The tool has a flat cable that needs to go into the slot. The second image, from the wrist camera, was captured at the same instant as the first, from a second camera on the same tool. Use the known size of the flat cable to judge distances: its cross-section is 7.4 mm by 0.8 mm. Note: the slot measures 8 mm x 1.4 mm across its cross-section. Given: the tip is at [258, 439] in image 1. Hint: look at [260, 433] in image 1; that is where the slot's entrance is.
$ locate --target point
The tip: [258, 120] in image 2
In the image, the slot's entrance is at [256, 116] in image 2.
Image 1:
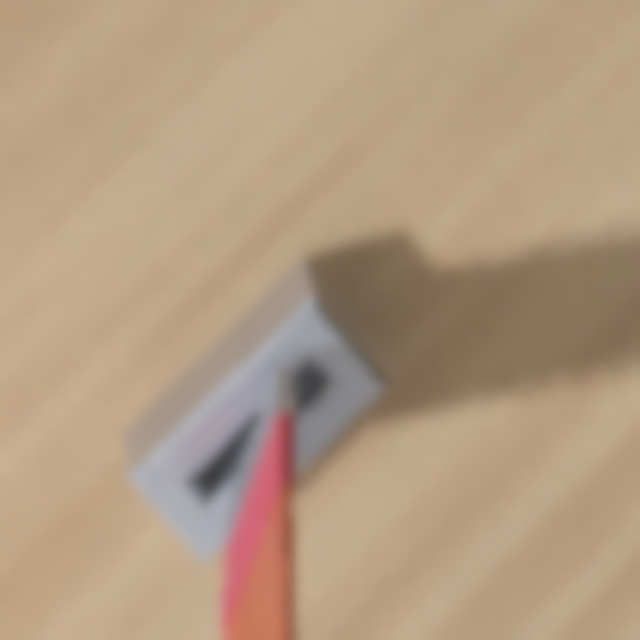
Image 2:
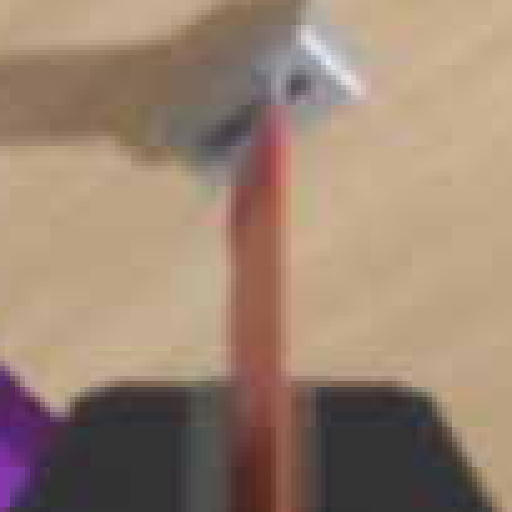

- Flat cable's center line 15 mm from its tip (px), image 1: [259, 627]
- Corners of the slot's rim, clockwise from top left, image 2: [200, 143], [298, 74], [313, 90], [215, 158]
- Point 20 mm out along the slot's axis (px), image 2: [223, 317]
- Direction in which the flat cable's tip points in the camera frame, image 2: [-0.02, -0.47, 0.88]
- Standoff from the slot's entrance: 0 mm
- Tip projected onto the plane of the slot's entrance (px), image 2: [258, 116]
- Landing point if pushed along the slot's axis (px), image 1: [257, 435]

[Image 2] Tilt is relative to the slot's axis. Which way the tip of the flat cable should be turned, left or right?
It should be turned to the right.

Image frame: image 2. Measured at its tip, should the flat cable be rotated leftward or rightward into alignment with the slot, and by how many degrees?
Rightward, 4°

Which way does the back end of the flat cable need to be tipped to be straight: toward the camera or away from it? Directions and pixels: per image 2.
The back end needs to be tipped away from the camera.

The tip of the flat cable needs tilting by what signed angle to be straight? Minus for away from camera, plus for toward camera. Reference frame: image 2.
+4°

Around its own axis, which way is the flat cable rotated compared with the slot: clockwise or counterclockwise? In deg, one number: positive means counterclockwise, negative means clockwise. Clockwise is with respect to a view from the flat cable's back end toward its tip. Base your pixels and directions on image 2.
28

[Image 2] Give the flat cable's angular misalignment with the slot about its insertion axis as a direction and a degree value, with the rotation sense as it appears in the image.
anticlockwise 28 deg

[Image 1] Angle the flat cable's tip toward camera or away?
away

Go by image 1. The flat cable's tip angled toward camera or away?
toward
